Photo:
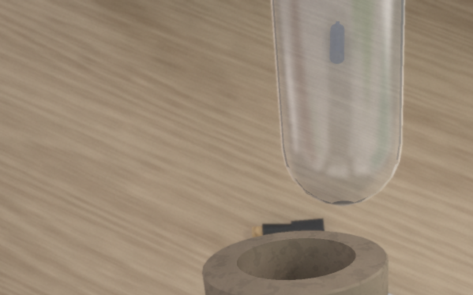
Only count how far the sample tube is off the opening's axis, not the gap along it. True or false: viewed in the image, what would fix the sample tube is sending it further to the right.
False

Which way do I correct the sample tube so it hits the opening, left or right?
left

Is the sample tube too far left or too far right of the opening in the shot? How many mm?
Right, 9.9 mm
